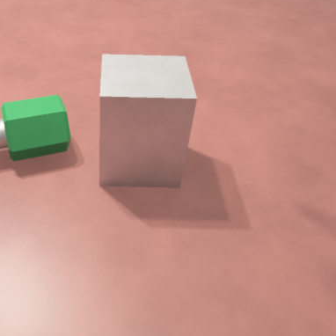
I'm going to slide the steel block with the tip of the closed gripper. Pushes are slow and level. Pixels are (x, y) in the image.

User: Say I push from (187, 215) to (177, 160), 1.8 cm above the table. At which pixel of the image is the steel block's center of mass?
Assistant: (141, 121)

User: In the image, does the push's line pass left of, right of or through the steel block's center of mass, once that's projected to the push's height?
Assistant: Right of it

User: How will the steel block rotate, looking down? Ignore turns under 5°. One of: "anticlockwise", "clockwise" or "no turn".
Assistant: anticlockwise
